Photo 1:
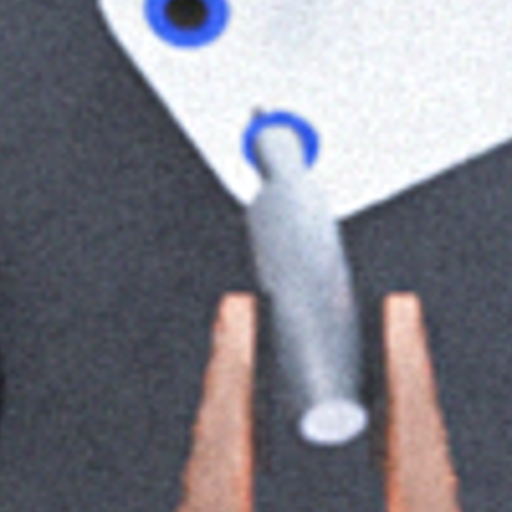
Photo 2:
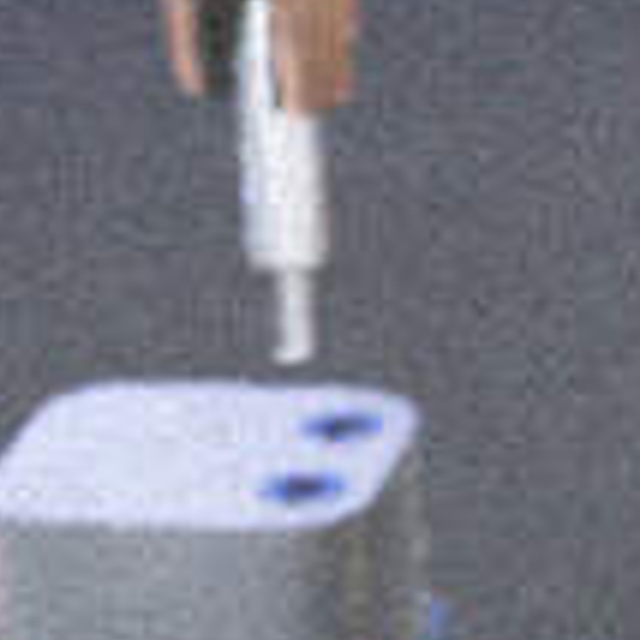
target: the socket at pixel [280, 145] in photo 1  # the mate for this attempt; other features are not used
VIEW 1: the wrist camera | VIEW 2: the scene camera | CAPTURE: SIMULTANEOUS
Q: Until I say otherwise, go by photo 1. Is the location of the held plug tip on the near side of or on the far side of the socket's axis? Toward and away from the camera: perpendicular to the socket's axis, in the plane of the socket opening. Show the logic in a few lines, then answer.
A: Photo 1: tip at (273, 140), socket at (280, 145)
Photo 2: tip at (296, 357), socket at (342, 426)
Let g be the gap along the axis, d the offset away from photo 1's camera, and s the offset to the right in photo 1
s ≈ -0.8 mm
In photo 1 it looks -0.5 mm out along the axis: 0.54 g + 0.84 d = -0.5
In photo 2 it looks 8.4 mm out along the axis: 0.94 g + 0.23 d + 0.24 s = 8.4
Solving: g = 11.0 mm, d = -7.7 mm
Final answer: near side
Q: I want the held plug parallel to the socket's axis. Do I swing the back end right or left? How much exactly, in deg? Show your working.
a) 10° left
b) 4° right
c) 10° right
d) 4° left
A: Tip at (273, 140)
30 mm back along its center line: (315, 334)
If it were straight, that would be at (266, 300)
The difference has a component of 50.3 px right
At about 9.81 px/mm, that's 50.3 / 9.81 = 5.1 mm
Its back end leans asin(5.1 / 30) = 10° that way, so its tip points left
Final answer: a
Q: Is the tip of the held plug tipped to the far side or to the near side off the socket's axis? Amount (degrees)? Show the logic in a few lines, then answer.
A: Tip at (273, 140)
30 mm back along its center line: (315, 334)
If it were straight, that would be at (266, 300)
The difference has a component of 37.0 px to the far side
At about 7.65 px/mm, that's 37.0 / 7.65 = 4.8 mm
Its back end leans asin(4.8 / 30) = 9° that way, so its tip points to the near side
Final answer: near side, 9°
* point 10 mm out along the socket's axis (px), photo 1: (278, 190)
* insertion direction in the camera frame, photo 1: [0.00, -0.64, 0.77]
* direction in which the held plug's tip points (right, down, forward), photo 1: [-0.16, -0.75, 0.64]
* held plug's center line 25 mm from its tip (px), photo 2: (281, 143)
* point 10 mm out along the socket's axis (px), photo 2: (337, 347)
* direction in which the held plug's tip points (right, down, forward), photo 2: [0.04, 0.97, 0.24]
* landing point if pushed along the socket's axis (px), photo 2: (302, 445)
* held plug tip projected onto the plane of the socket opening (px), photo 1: (275, 91)
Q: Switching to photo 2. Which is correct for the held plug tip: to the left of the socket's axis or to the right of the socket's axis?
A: left
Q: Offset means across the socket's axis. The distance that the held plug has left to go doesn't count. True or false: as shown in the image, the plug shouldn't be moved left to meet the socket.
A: True
